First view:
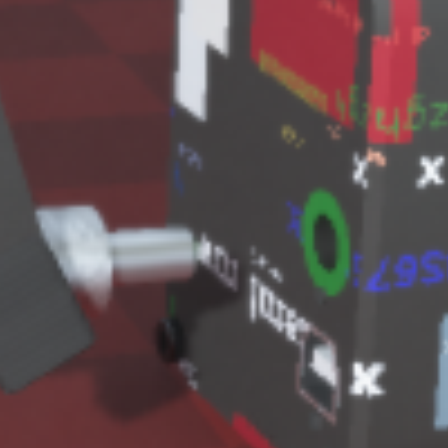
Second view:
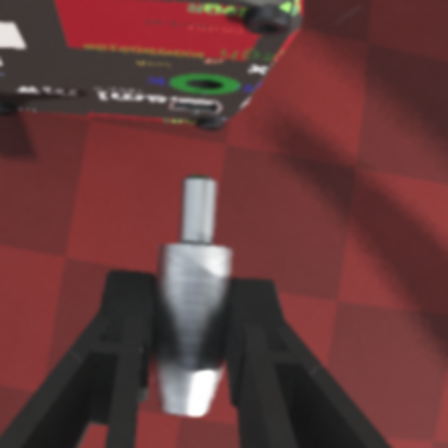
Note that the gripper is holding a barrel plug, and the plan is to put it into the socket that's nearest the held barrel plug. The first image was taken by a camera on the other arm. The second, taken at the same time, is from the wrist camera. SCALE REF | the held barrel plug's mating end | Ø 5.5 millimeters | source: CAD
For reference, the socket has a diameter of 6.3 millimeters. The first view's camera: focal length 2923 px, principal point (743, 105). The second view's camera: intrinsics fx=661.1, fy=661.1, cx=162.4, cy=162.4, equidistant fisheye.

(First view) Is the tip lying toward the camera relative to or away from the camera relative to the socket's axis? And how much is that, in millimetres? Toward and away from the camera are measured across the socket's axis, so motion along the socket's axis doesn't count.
0.4 mm toward

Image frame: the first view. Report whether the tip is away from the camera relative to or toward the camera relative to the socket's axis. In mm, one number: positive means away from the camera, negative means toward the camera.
-0.4

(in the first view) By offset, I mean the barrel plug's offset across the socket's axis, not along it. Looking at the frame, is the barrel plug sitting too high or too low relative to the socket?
Too high

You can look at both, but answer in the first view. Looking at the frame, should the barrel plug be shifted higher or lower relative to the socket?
Lower

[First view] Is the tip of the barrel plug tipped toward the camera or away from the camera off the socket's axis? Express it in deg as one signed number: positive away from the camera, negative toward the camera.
+0.6
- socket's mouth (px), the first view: (325, 242)
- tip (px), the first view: (192, 251)
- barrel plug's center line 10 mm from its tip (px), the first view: (99, 260)
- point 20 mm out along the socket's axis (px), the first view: (147, 266)
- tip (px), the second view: (199, 176)
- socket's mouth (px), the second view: (204, 84)
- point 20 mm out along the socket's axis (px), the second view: (196, 208)
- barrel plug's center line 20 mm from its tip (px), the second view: (191, 306)
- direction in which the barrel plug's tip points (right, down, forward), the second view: [0.07, -0.98, 0.18]
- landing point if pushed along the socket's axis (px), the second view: (205, 82)
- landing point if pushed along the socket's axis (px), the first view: (326, 234)

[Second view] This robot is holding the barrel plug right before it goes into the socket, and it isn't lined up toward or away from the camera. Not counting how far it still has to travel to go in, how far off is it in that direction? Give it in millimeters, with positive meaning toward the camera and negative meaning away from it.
+1.0 mm
